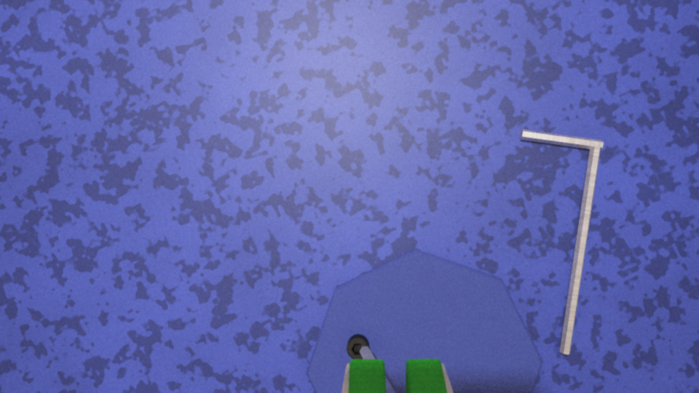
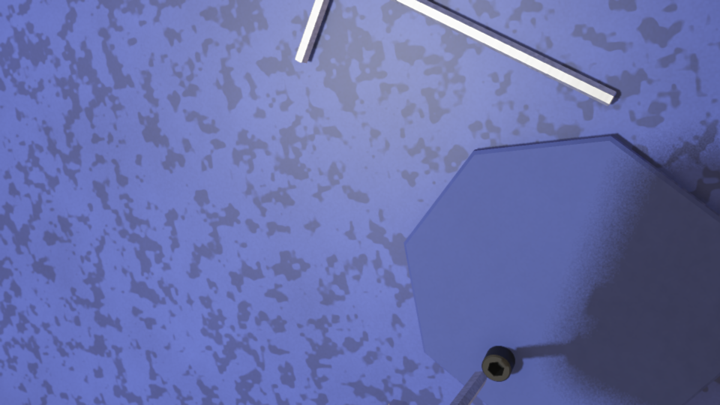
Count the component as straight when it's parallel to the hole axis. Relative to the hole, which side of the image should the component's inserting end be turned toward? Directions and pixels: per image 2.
Left
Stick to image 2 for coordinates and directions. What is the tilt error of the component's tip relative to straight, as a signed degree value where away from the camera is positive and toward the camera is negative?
+8°
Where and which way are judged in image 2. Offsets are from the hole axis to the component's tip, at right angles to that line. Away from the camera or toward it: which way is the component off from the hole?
toward
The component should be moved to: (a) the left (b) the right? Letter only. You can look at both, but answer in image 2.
b
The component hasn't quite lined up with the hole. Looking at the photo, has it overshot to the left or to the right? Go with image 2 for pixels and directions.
It has overshot to the left.
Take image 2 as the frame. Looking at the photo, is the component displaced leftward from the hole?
Yes
